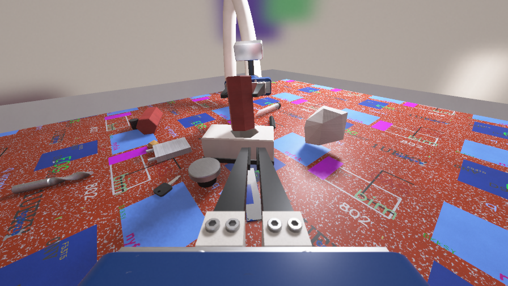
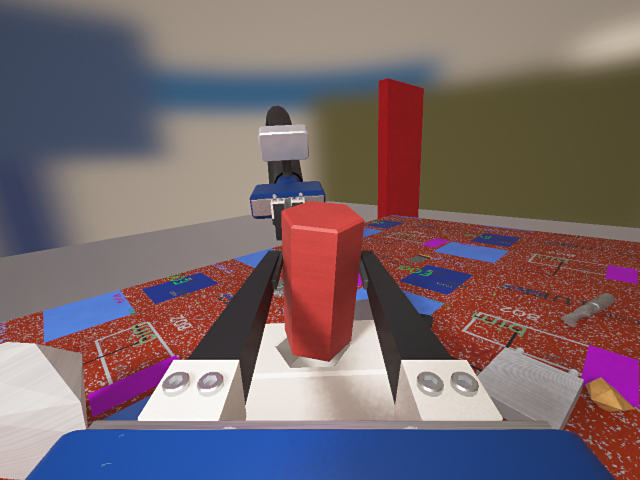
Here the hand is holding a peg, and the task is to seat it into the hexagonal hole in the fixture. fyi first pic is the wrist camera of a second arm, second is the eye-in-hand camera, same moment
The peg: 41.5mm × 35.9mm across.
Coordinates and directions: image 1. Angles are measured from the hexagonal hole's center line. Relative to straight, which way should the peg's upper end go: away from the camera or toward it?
Its upper end should go toward the camera.

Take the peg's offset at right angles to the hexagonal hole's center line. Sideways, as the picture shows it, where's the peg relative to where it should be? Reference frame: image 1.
Too far left

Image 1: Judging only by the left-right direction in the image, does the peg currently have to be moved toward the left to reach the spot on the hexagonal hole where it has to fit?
No

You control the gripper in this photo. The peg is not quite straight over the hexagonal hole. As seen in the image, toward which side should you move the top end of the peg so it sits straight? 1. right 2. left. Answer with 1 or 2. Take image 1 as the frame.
1

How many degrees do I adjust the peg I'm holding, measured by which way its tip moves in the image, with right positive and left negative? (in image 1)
-3°

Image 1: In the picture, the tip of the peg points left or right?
right
